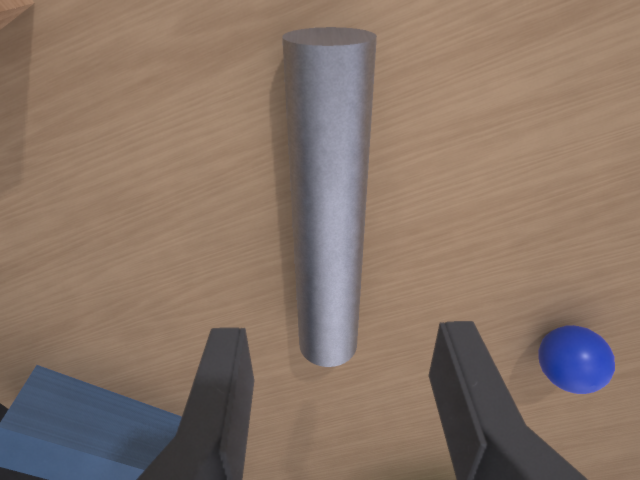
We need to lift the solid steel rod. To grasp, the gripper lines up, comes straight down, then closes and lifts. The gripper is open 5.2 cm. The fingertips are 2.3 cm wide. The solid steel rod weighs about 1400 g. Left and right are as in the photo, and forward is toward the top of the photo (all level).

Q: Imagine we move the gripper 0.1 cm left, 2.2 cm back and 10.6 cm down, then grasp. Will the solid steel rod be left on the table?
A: No.

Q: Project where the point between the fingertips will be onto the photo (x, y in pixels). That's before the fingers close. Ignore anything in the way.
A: (326, 216)

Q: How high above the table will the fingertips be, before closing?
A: 1.0 cm

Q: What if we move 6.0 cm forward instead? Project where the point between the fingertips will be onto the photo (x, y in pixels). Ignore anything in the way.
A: (350, 157)

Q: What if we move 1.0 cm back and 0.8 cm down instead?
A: (339, 352)

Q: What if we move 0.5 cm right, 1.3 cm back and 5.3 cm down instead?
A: (346, 267)

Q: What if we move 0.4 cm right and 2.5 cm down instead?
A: (348, 291)

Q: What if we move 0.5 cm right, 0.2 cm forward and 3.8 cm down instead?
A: (348, 262)

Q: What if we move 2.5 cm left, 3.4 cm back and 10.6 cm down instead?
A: (281, 235)

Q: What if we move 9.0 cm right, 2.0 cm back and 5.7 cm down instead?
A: (543, 271)

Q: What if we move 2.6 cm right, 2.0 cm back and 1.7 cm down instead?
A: (413, 350)
